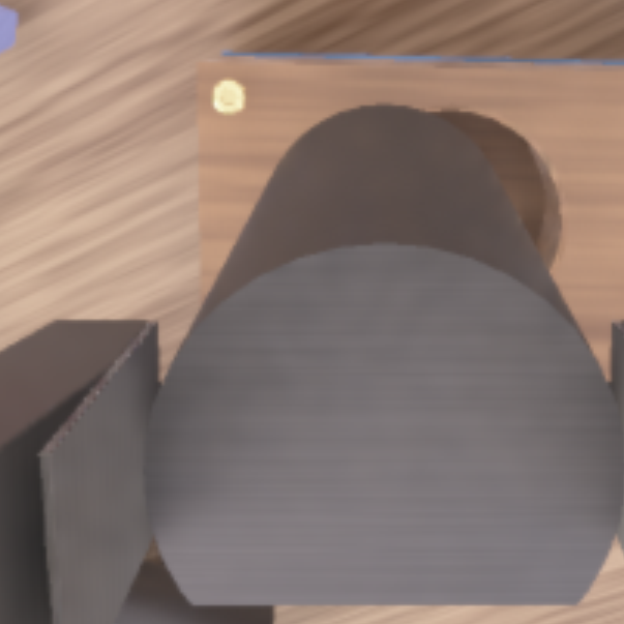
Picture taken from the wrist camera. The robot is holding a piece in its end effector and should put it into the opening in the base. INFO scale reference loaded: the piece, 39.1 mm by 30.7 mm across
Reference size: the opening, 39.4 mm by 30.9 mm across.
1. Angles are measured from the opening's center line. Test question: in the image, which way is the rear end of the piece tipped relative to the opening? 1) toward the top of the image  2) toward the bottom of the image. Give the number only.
2
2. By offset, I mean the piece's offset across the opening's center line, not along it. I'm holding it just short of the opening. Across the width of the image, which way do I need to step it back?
To the right.
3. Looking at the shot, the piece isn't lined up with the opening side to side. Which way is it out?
Left
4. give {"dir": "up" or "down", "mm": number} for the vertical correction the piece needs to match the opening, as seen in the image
{"dir": "down", "mm": 2.5}
